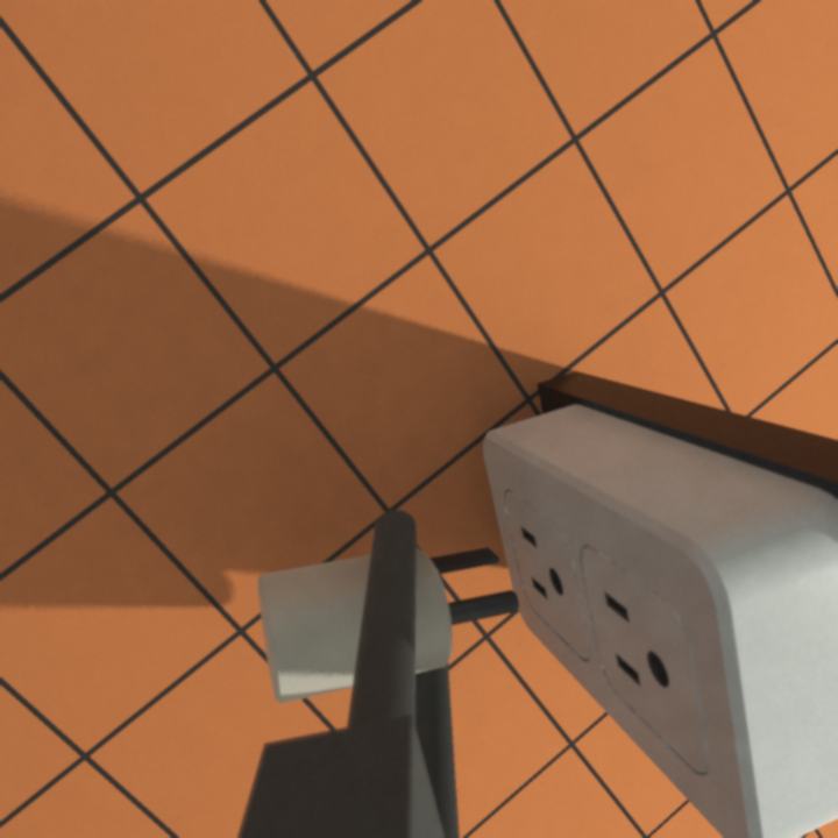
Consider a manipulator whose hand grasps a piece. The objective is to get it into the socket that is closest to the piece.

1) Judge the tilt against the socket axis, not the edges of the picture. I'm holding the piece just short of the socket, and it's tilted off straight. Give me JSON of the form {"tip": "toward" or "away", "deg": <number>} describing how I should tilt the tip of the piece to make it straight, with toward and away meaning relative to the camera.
{"tip": "toward", "deg": 4.9}
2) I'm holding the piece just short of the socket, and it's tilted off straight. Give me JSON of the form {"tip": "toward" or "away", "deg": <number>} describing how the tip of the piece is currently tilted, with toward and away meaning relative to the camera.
{"tip": "away", "deg": 4.9}
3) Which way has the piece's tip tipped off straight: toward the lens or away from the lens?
Away from the lens, by 4.9°.
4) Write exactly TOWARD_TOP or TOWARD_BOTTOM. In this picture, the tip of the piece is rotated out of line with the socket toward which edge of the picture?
TOWARD_BOTTOM
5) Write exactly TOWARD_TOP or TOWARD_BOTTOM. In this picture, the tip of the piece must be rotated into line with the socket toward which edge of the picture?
TOWARD_TOP
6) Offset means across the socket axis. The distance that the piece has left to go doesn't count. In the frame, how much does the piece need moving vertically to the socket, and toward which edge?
0.8 mm, toward the top edge
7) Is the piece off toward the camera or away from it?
away
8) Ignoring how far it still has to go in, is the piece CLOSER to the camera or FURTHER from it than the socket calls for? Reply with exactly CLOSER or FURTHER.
FURTHER
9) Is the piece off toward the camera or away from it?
away
